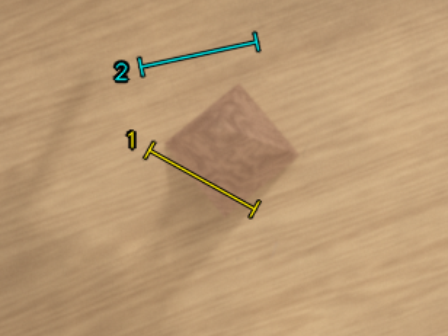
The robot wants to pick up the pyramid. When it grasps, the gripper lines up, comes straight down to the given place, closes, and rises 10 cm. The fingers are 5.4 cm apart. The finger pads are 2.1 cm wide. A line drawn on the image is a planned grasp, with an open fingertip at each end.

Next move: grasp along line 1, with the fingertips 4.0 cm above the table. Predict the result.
The fingers miss it, and close on air.
